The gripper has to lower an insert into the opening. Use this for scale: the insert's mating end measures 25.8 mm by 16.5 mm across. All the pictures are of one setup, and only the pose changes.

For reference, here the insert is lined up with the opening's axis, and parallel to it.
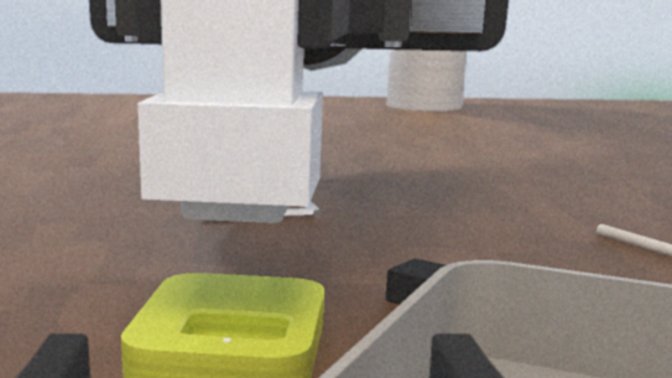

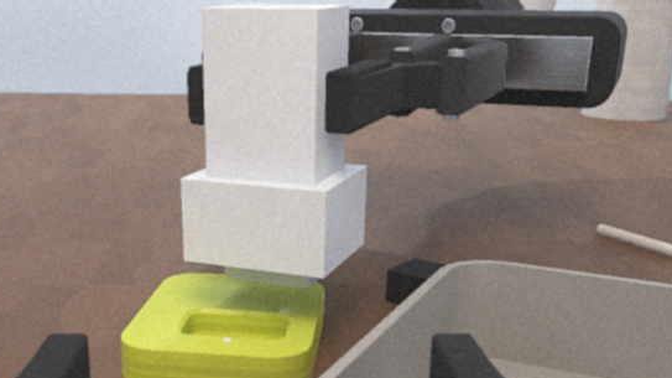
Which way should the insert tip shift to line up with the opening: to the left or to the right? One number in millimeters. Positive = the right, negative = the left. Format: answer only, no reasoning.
-10.9

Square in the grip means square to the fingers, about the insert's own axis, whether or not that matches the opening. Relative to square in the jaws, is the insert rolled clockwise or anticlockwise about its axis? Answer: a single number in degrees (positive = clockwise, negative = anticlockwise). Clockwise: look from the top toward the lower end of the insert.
0

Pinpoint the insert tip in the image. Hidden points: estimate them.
(276, 274)

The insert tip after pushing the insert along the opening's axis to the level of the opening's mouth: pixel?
(275, 305)

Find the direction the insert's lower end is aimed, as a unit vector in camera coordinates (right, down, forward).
[0.01, 0.92, 0.40]

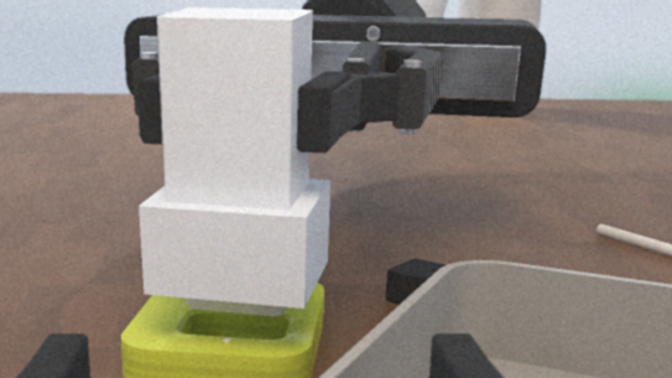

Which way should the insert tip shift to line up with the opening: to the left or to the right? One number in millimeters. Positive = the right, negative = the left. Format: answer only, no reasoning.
-1.3

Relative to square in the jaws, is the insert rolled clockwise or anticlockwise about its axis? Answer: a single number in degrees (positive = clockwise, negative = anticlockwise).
0

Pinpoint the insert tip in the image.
(240, 300)

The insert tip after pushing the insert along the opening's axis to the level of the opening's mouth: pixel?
(240, 330)

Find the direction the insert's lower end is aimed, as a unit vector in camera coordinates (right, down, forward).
[0.00, 0.90, 0.43]

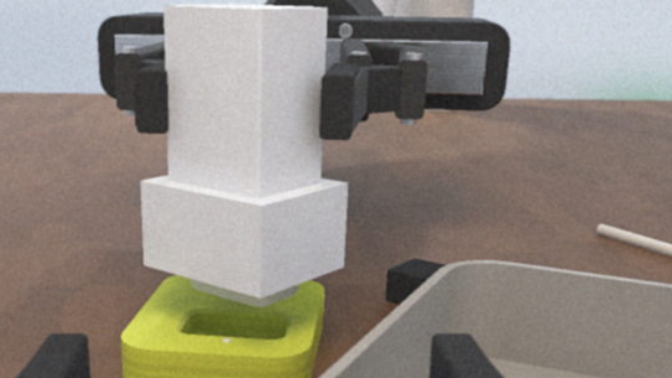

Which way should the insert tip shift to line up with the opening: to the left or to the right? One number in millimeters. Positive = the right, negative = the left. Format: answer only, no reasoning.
-2.1

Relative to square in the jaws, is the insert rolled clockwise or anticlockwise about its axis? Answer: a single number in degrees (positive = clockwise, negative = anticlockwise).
32

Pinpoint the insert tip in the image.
(243, 290)

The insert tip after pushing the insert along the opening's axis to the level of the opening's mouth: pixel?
(243, 323)

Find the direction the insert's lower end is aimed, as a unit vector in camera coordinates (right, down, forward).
[-0.01, 0.92, 0.38]

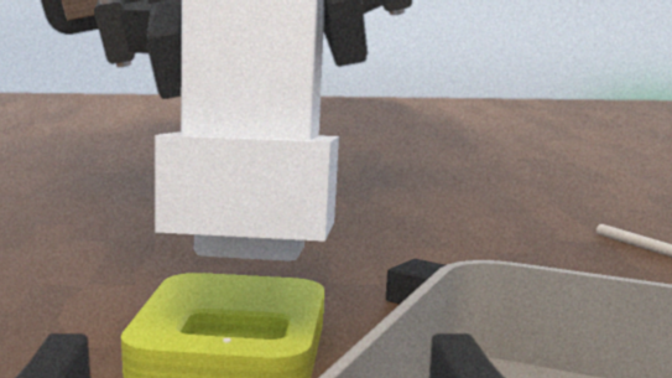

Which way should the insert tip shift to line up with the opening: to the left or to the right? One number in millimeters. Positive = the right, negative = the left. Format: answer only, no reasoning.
-3.5

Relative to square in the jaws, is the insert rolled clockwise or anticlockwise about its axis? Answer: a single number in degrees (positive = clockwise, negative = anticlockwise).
7

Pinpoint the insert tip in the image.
(249, 253)

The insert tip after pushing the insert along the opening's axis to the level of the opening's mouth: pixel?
(248, 332)

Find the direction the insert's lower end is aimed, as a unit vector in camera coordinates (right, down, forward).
[-0.03, 0.96, 0.28]

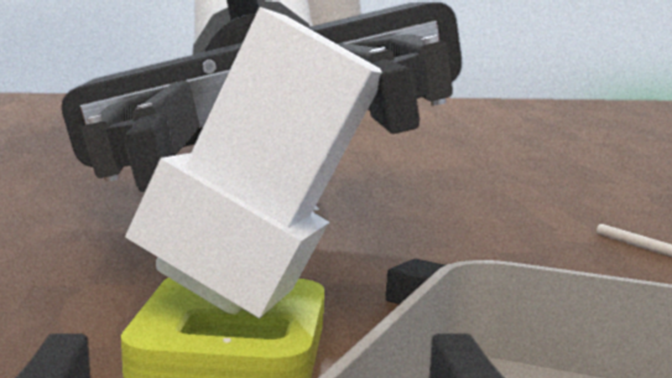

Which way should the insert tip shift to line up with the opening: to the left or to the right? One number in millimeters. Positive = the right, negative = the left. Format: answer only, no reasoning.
8.6

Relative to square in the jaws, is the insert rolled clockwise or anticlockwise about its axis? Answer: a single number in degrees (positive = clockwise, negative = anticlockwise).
20

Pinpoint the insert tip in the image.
(202, 285)

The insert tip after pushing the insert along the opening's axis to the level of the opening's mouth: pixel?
(203, 316)

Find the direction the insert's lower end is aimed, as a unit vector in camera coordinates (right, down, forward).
[-0.45, 0.81, 0.37]

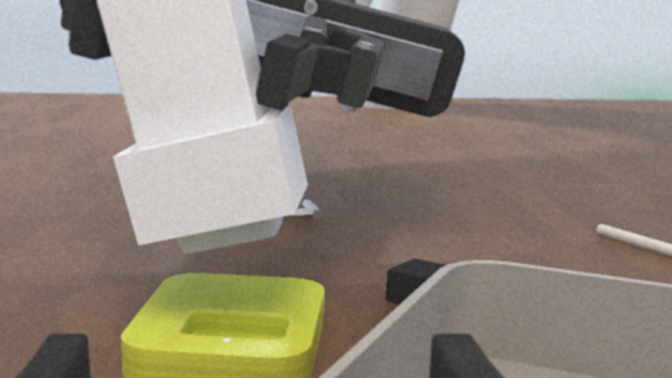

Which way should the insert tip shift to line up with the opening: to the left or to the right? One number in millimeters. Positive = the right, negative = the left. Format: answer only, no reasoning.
0.7

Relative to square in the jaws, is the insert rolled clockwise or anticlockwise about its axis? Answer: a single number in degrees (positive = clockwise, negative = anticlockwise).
0

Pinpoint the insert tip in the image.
(233, 237)

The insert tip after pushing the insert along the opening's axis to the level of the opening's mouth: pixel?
(233, 318)

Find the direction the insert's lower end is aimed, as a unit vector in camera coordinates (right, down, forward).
[0.23, 0.91, 0.34]
